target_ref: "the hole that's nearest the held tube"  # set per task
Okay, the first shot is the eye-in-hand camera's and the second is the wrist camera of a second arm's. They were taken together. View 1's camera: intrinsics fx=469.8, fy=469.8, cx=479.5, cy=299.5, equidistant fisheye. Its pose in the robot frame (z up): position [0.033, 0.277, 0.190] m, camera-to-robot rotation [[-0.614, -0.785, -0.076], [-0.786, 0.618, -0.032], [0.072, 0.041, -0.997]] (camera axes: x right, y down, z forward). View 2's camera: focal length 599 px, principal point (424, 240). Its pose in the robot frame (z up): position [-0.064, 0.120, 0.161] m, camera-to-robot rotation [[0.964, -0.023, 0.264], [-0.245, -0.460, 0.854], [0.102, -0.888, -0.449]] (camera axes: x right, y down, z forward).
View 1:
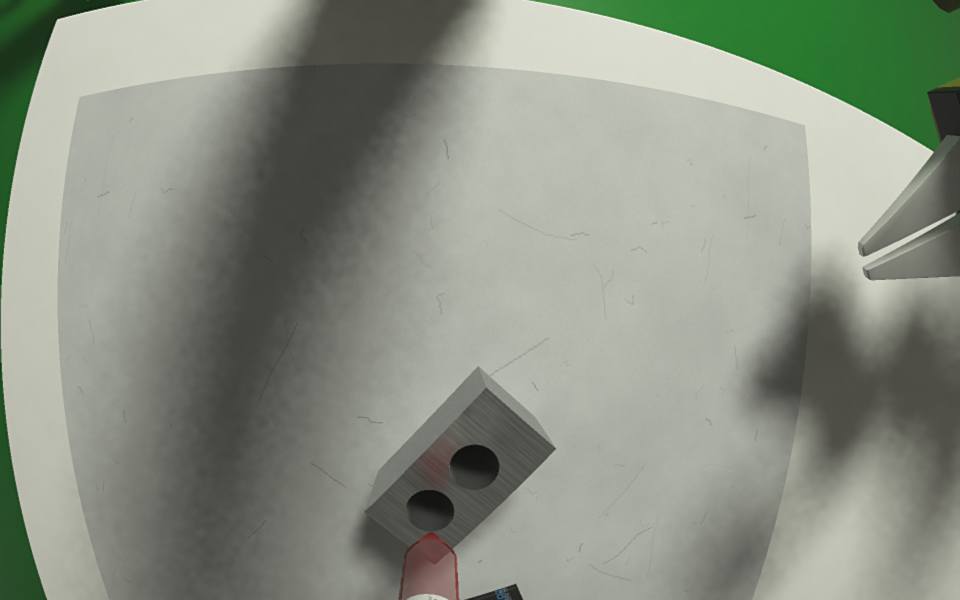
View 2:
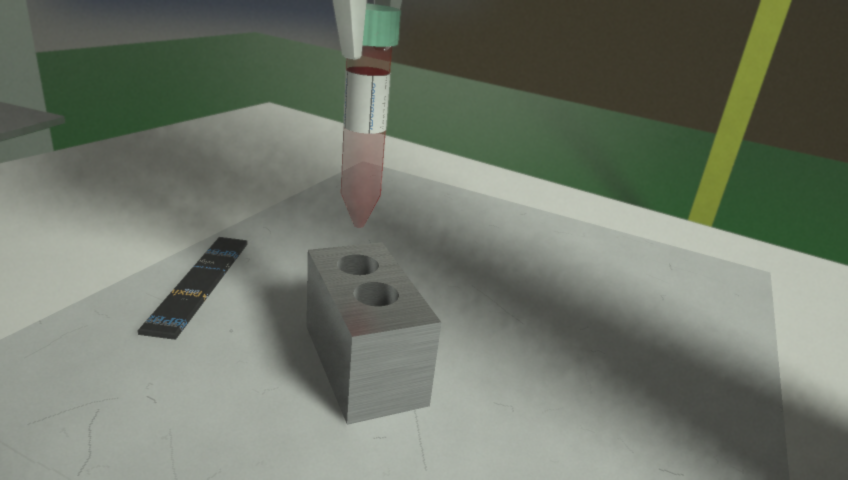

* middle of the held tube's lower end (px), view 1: (431, 537)
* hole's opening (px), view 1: (429, 511)
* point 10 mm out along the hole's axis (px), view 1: (429, 524)
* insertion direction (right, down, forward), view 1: [-0.07, -0.04, 1.00]
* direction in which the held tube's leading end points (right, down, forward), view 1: [-0.07, -0.04, 1.00]
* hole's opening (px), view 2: (357, 264)
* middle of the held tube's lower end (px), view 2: (358, 225)
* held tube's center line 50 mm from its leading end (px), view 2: (366, 100)
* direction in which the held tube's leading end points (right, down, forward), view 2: [-0.10, 0.89, 0.45]
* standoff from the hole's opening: 18 mm
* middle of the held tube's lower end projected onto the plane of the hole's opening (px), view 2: (356, 265)
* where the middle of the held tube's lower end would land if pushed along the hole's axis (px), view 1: (432, 511)
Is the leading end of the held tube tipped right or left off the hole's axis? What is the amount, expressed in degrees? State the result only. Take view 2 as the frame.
0°
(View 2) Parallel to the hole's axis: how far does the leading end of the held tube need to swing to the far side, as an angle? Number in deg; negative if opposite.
0
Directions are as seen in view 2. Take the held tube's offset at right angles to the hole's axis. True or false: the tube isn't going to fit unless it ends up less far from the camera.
False
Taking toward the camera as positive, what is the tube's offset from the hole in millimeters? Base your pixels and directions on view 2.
1 mm
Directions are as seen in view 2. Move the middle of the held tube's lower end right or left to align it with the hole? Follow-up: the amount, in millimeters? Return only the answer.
right, 1 mm
